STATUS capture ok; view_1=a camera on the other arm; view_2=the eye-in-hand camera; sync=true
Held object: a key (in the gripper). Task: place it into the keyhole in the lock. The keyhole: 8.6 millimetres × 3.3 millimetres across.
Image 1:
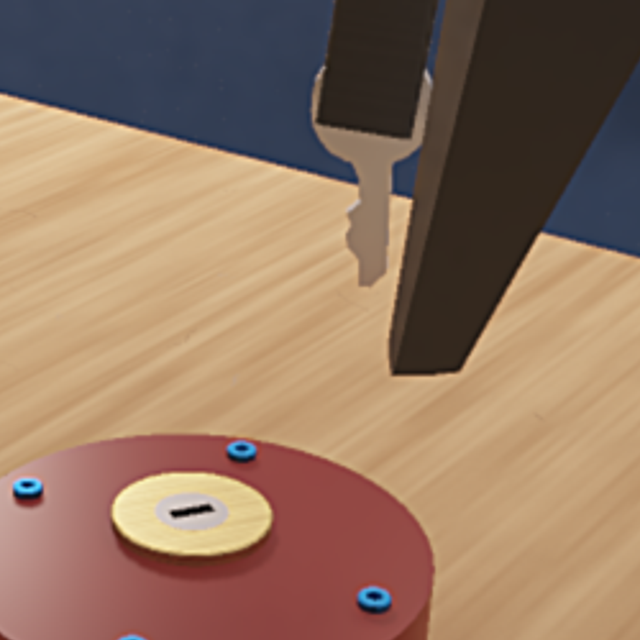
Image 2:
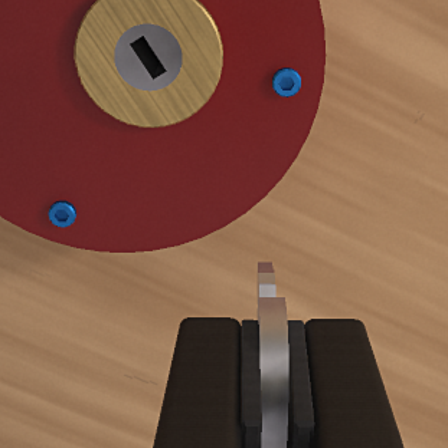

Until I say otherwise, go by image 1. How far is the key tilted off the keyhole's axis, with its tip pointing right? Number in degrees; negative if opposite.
2.0

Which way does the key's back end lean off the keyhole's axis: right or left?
Left

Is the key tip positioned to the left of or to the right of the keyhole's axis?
Right

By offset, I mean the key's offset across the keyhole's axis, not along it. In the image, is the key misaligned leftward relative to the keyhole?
No

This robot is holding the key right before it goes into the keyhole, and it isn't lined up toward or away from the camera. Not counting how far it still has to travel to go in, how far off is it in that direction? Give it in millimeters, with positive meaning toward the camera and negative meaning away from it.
-20.2 mm

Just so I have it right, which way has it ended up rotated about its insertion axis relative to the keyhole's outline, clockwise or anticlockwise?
Clockwise

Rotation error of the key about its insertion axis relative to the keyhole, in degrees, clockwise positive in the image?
+32.1
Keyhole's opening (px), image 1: (191, 511)
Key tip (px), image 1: (364, 284)
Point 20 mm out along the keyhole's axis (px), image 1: (194, 416)
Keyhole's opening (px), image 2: (148, 57)
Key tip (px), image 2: (264, 268)
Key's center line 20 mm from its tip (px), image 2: (267, 324)
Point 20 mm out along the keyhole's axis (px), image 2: (137, 83)
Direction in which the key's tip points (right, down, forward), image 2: [0.02, -0.36, 0.93]
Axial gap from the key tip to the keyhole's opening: 39.1 mm
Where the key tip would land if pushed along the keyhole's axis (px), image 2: (259, 184)
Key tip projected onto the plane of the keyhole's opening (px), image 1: (350, 468)

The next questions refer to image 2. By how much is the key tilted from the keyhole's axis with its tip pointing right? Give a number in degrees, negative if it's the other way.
0.5
